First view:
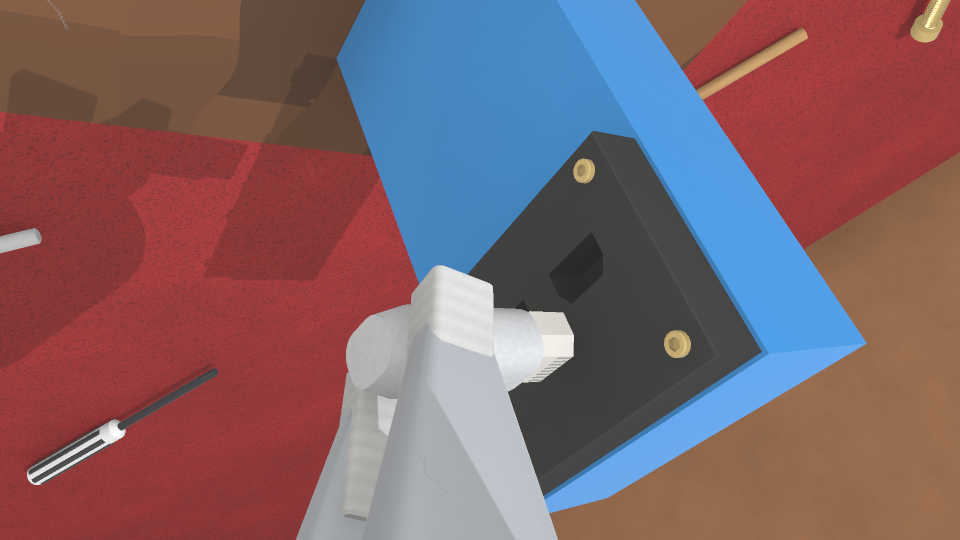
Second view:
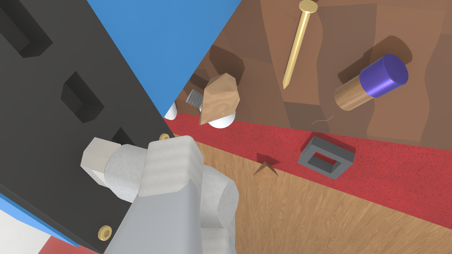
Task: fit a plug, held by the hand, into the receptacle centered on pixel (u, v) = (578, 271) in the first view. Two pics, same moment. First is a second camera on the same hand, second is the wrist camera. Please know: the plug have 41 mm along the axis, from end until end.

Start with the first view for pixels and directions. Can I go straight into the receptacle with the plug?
Not yet. Tilt the plug's tail end 3° down in the image and 4° farther from the camera, pivoting on its tip. Shift the plug 15.0 mm up in the image and 3.3 mm closer to the camera. Then slide it straight in.
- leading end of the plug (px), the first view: (549, 350)
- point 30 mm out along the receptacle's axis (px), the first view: (452, 269)
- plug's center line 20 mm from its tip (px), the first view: (471, 351)
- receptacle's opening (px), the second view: (124, 150)
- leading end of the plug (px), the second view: (97, 163)
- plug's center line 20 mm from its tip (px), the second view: (154, 181)
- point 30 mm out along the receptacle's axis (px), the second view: (200, 167)
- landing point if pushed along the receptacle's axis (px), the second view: (85, 159)
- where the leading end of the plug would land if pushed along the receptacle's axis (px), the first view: (569, 348)
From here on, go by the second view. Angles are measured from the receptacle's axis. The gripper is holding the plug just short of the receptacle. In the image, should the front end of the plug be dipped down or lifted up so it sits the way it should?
down
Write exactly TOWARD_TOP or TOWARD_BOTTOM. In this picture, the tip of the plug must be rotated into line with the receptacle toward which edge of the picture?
TOWARD_BOTTOM
